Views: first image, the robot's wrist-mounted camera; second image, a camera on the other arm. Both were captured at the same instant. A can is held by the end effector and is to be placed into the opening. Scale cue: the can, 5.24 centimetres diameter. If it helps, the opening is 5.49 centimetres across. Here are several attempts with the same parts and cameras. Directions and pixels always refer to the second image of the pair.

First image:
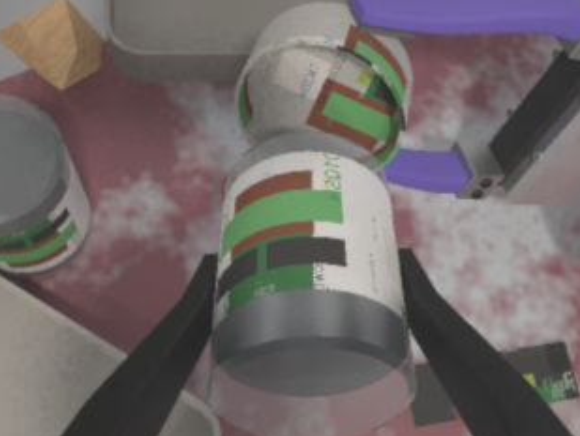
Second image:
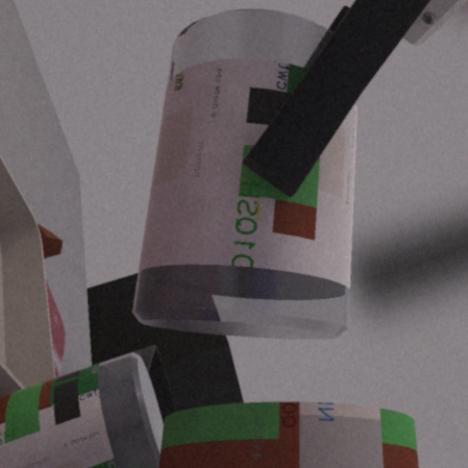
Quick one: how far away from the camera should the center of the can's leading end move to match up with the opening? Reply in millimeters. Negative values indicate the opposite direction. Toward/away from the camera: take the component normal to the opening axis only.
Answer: +4.2
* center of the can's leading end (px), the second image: (241, 330)
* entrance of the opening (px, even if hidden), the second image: (289, 424)

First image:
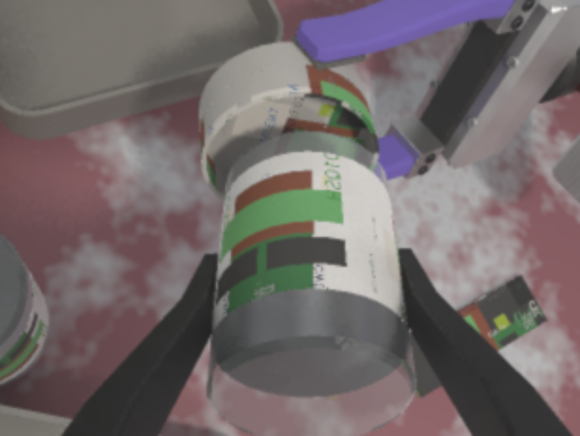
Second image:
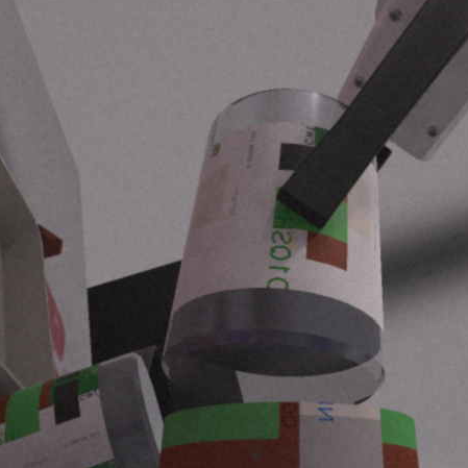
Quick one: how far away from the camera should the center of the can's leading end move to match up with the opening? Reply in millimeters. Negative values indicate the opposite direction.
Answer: +5.4
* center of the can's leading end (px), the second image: (273, 384)
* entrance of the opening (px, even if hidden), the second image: (289, 424)

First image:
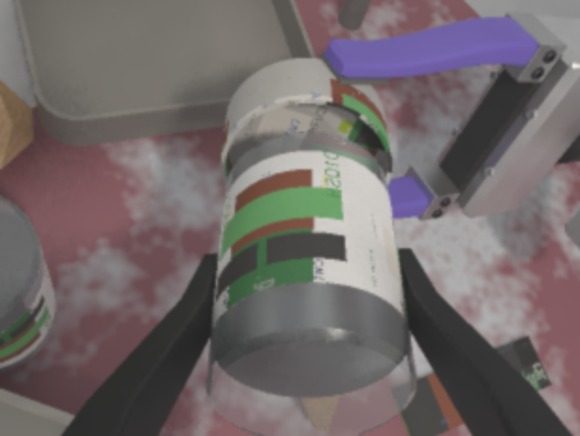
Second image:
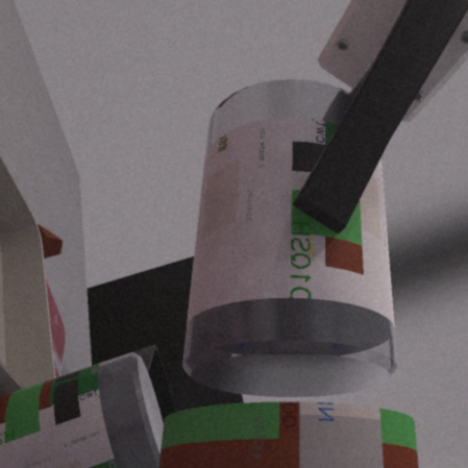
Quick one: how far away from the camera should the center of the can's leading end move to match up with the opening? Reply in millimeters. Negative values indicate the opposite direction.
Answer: -0.2
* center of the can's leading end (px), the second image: (290, 378)
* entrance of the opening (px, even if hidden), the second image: (289, 424)

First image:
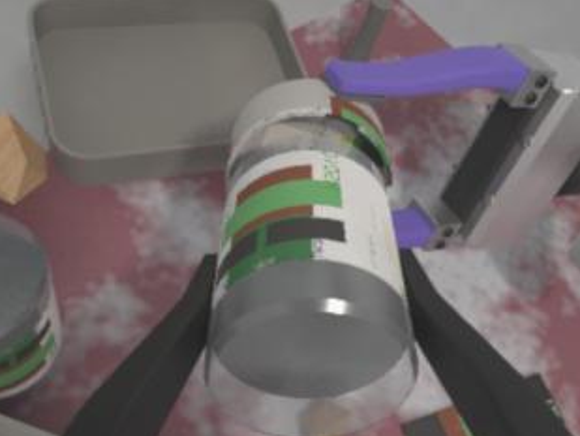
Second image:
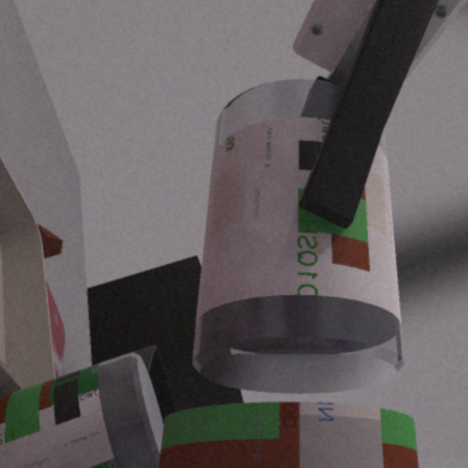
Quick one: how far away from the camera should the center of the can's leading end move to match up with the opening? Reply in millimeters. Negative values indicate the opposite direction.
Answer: -1.5
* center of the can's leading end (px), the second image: (298, 374)
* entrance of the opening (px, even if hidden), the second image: (289, 424)

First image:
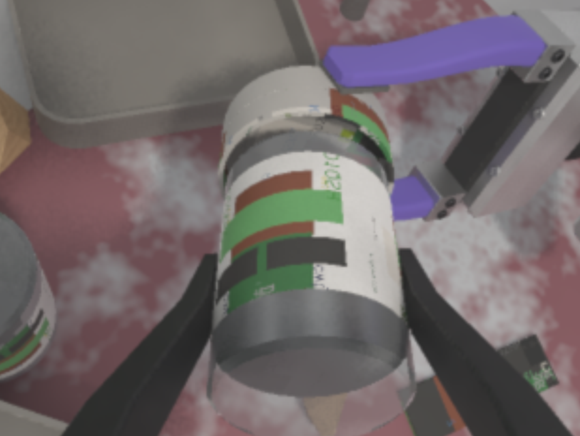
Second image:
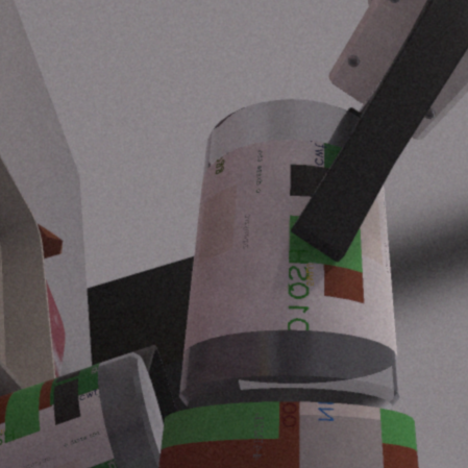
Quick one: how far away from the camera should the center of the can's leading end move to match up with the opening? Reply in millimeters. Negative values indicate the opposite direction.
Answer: 0.0
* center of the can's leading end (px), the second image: (290, 408)
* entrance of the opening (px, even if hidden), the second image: (289, 424)

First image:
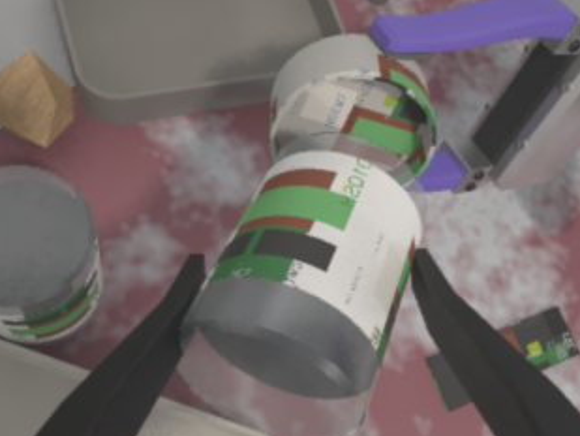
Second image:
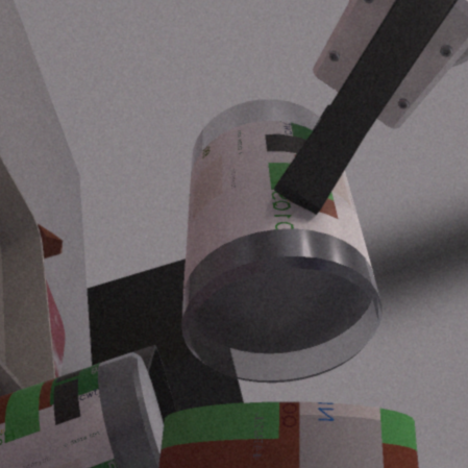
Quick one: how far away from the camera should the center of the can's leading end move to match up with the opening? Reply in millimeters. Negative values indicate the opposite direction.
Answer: -2.3
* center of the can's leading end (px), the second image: (284, 331)
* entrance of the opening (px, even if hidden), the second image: (289, 424)
